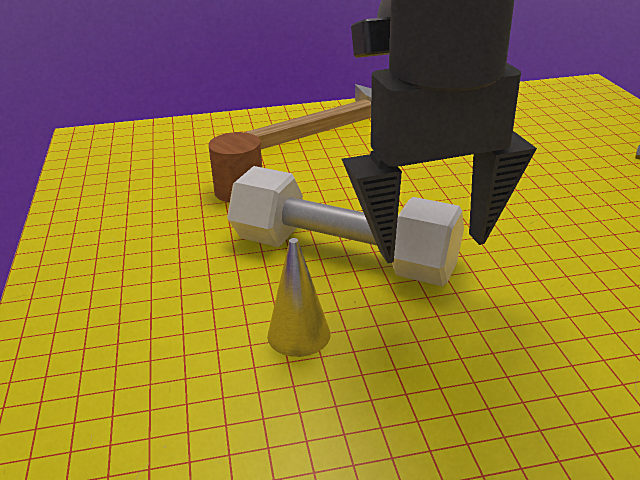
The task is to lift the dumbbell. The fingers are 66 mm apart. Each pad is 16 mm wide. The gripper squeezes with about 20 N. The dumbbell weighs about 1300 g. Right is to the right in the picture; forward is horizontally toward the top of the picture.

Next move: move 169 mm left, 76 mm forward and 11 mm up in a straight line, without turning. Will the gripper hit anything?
Yes.
